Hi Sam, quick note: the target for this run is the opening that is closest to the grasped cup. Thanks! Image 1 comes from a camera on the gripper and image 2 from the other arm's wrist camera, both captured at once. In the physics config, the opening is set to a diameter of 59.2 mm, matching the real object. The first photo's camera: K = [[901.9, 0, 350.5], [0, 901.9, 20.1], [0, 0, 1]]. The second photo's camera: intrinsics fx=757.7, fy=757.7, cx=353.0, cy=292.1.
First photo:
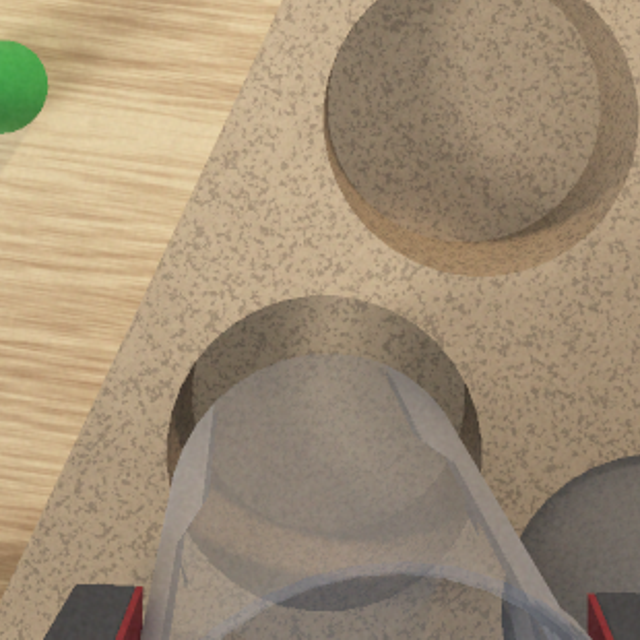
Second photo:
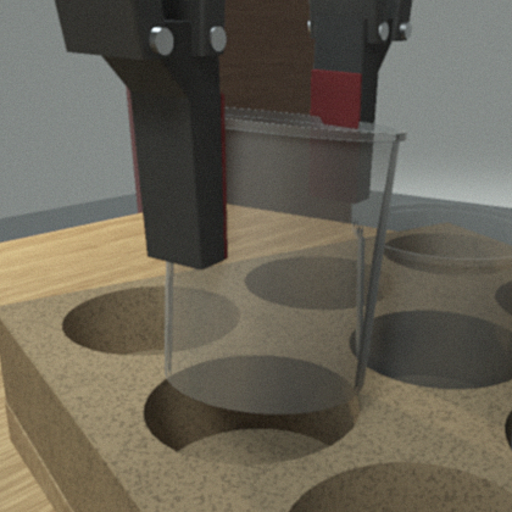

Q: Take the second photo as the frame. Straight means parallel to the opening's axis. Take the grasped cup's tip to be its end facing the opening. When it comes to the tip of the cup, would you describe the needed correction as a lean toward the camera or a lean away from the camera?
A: Away

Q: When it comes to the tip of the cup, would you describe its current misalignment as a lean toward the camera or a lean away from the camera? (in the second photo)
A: Toward

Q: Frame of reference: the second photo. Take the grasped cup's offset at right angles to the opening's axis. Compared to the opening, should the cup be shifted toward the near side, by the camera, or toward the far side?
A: Toward the far side, 2.2 mm.

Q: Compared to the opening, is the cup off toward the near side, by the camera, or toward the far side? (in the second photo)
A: Toward the near side, 2.2 mm.

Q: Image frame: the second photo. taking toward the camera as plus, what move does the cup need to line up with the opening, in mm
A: -2.2 mm

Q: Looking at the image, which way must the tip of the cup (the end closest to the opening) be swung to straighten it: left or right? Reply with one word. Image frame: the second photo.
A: right

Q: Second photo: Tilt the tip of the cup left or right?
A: Right

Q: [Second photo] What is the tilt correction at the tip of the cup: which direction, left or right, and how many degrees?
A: Right, 4.4°

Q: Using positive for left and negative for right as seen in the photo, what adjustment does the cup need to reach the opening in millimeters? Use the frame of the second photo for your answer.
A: +3.3 mm
